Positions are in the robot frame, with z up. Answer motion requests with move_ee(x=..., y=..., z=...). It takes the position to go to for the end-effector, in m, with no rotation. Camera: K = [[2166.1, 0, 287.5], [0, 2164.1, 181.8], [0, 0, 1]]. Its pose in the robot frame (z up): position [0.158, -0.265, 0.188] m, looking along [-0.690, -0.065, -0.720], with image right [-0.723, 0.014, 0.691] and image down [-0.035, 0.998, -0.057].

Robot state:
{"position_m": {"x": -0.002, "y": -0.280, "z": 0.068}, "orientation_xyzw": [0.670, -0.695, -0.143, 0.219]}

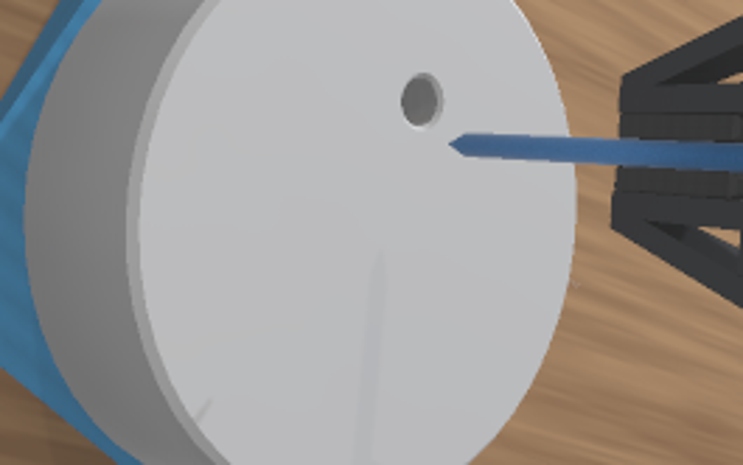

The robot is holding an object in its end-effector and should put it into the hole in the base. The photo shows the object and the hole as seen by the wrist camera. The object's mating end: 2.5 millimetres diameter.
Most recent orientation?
[0.670, -0.695, -0.143, 0.219]
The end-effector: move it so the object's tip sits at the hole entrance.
move_ee(x=-0.011, y=-0.286, z=0.056)
